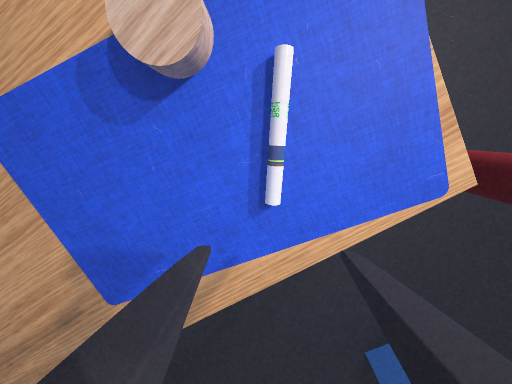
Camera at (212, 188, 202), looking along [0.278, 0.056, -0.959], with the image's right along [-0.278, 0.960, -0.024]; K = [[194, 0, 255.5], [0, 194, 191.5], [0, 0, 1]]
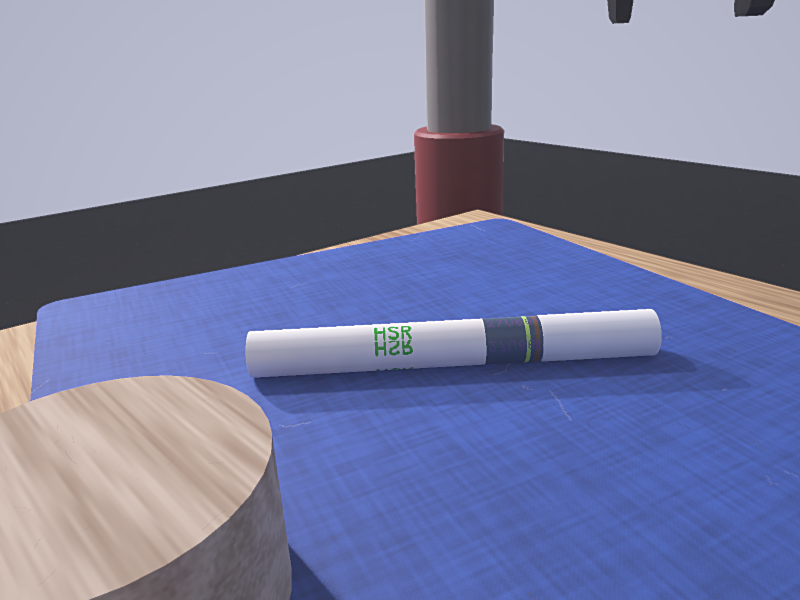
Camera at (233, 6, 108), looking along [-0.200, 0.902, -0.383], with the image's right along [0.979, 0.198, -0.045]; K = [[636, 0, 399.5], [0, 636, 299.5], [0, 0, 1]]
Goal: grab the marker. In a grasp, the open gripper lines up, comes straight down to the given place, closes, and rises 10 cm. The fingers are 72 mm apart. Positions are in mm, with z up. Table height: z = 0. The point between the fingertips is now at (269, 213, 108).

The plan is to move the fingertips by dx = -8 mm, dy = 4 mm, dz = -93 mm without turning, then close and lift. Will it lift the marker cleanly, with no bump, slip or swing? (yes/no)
no

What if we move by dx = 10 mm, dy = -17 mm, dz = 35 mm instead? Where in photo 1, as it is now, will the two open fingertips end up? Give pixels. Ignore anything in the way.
(140, 310) and (324, 318)
